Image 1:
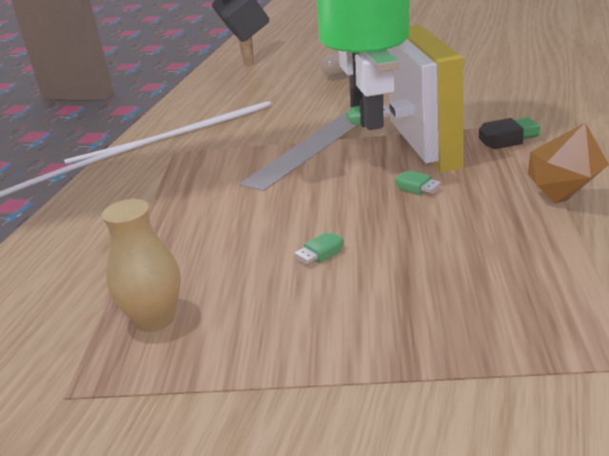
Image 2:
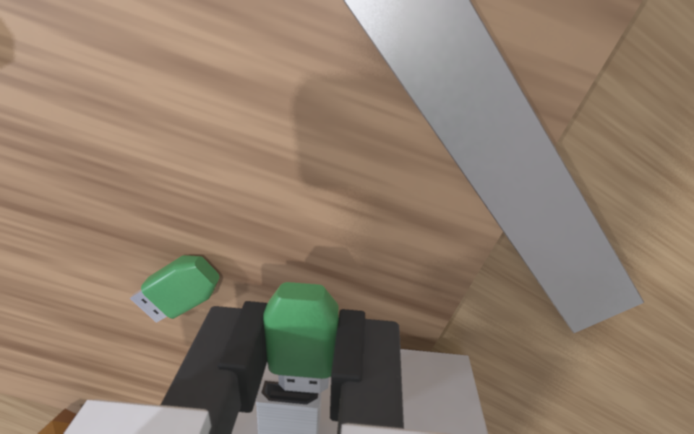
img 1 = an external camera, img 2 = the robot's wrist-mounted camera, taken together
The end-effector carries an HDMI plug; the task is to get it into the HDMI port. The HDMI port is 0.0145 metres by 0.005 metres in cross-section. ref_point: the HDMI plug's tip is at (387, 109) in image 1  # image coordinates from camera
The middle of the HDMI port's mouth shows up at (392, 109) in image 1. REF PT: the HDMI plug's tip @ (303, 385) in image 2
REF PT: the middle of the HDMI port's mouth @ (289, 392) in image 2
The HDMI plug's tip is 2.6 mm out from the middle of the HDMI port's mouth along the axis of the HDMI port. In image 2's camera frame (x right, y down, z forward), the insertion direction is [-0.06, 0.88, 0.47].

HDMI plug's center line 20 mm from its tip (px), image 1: (364, 114)
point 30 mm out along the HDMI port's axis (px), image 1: (356, 116)
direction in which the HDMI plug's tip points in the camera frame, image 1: [0.96, -0.22, 0.16]
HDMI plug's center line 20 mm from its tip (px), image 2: (302, 332)
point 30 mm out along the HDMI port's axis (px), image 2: (289, 311)
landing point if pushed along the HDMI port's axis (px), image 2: (303, 391)
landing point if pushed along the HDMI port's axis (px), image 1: (390, 109)

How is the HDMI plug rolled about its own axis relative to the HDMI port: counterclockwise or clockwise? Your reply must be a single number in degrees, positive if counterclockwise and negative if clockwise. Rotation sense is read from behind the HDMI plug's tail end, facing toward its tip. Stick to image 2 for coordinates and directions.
-0.4

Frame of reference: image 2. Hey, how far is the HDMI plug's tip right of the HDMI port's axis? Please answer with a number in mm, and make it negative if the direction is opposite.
3.8

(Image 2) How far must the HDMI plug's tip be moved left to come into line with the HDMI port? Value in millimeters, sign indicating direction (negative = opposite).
3.8

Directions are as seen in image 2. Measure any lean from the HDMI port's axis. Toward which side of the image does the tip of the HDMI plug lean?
Right

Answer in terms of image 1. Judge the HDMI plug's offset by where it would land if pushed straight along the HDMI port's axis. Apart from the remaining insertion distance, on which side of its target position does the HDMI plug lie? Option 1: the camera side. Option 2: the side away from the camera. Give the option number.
2

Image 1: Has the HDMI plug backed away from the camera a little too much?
Yes
